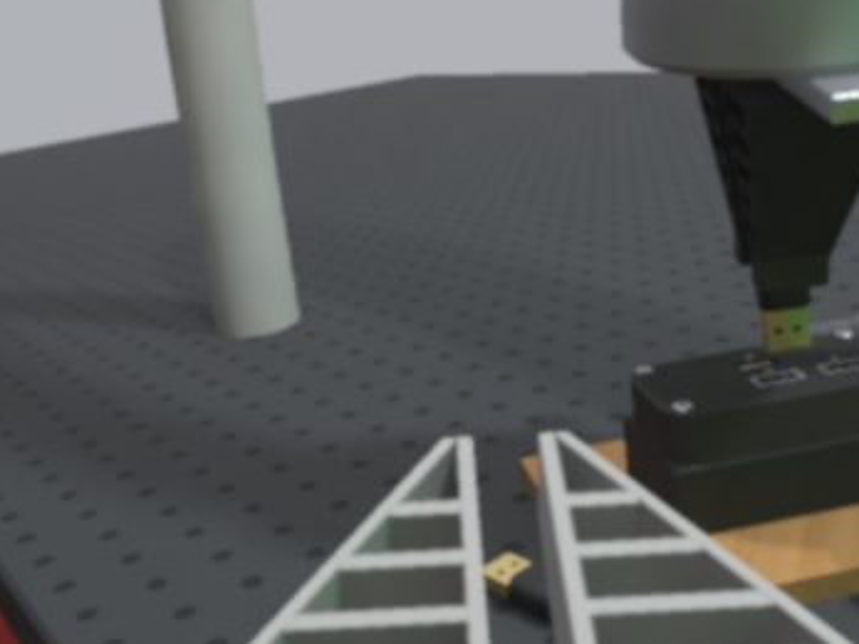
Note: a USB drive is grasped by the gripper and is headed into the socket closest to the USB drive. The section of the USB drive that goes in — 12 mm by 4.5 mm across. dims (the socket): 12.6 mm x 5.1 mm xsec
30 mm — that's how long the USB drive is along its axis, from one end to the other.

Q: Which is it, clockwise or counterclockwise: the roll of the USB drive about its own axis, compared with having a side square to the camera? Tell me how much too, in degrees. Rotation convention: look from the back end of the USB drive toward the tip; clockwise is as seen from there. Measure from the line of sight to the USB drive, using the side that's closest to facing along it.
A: Counterclockwise, 15°
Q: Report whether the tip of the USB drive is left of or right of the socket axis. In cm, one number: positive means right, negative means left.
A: 0.27
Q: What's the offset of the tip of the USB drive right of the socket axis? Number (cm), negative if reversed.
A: 0.27
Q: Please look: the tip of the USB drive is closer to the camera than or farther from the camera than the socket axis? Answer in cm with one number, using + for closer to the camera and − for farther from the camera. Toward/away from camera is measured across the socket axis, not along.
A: -0.22
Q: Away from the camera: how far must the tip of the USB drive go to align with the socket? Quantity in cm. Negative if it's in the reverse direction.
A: -0.22
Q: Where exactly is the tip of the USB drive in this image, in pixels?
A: (787, 346)
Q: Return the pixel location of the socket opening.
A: (777, 377)
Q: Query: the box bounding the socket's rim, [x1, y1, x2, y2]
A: [752, 371, 803, 384]
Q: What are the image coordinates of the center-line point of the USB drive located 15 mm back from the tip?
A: (783, 295)
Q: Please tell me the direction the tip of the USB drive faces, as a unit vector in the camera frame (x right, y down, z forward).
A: [0.16, 0.95, 0.25]
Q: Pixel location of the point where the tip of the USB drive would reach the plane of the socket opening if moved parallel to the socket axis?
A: (787, 374)
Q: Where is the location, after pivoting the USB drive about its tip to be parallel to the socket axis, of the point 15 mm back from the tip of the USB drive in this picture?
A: (785, 295)
